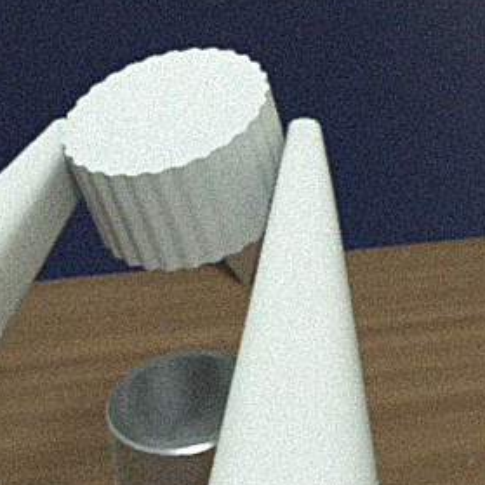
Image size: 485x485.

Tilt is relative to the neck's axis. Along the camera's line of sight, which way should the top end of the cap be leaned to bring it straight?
Away from the camera
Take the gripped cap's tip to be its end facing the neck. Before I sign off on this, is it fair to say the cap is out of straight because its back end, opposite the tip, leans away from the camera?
No
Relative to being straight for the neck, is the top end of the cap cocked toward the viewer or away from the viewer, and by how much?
Toward the viewer, 8°
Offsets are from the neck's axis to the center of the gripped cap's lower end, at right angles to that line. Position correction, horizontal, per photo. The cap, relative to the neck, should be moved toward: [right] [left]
Left
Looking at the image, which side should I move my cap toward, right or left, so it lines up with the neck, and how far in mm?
Left, 4 mm
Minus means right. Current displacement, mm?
-4 mm
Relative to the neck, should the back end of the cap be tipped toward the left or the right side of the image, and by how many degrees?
Toward the right side, 12 degrees
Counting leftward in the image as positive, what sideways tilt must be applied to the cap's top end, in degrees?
-12°
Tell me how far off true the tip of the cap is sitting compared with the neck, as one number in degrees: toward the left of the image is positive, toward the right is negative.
-12°
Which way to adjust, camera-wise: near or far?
Near.
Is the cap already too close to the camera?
No
